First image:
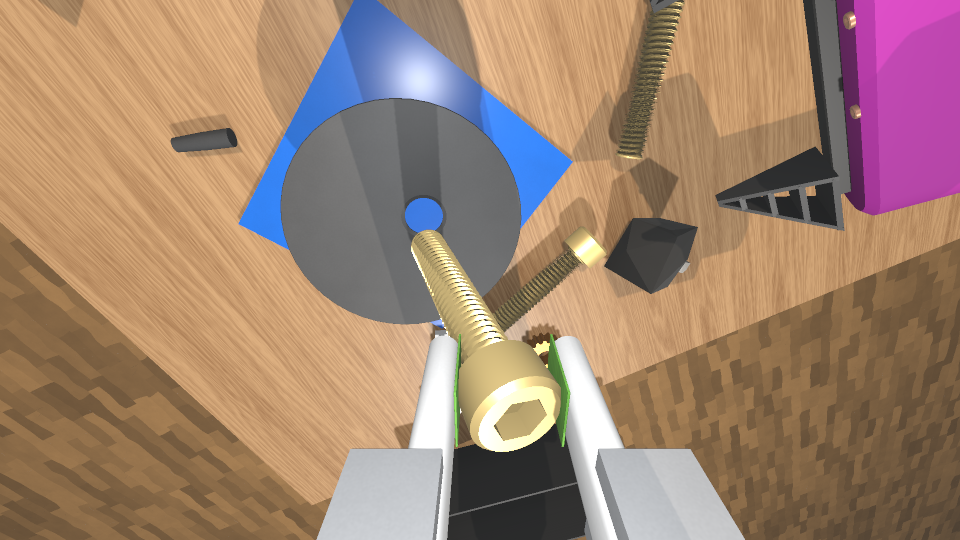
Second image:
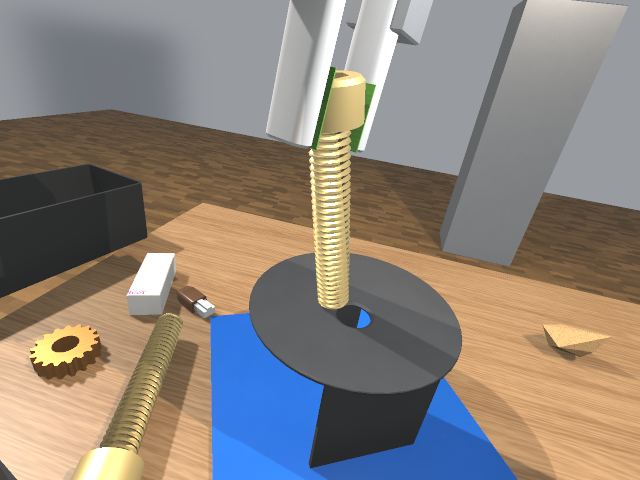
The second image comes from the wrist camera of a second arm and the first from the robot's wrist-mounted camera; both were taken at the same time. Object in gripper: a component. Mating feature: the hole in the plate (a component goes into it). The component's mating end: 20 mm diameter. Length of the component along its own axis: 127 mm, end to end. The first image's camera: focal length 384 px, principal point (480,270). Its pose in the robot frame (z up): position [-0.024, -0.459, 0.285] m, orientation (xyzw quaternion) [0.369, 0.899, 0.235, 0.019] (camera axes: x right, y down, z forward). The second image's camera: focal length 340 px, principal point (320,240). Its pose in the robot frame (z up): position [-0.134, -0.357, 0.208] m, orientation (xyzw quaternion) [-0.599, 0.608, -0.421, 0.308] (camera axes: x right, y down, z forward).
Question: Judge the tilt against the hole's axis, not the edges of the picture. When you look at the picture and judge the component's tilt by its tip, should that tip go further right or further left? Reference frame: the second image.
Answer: The tip should go further left.
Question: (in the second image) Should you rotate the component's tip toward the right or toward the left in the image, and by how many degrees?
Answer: Toward the left, 8°
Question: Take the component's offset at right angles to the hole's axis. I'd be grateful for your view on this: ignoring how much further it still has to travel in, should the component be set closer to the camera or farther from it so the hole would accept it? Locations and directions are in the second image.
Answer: closer
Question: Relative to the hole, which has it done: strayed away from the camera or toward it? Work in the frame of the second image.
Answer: away
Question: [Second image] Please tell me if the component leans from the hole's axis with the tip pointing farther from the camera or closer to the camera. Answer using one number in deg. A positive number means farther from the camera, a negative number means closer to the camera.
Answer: 9
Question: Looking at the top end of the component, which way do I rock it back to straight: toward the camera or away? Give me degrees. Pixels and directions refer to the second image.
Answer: Away from the camera, 9°
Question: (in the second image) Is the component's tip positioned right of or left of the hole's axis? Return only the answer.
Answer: Left
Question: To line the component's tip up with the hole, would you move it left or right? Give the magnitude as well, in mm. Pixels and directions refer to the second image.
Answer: 14 mm right
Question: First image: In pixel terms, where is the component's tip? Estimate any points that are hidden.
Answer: (427,244)
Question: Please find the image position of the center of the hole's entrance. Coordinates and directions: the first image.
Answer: (424,216)
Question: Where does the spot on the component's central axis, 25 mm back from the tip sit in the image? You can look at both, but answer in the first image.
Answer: (438,264)
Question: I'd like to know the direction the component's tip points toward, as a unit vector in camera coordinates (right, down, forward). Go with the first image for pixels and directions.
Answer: [-0.33, -0.47, 0.82]
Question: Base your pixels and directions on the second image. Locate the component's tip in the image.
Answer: (333,298)
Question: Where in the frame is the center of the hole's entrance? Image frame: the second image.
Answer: (353,314)
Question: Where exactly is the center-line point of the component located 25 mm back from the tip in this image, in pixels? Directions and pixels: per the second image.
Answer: (332,267)
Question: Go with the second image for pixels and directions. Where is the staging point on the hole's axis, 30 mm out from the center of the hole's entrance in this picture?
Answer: (362,273)
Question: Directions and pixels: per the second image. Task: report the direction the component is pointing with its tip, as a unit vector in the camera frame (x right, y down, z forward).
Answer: [0.04, 0.82, 0.56]
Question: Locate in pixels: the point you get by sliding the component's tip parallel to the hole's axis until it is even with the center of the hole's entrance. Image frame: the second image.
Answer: (332,303)
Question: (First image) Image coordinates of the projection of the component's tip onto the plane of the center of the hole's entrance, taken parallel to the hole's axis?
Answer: (427,242)
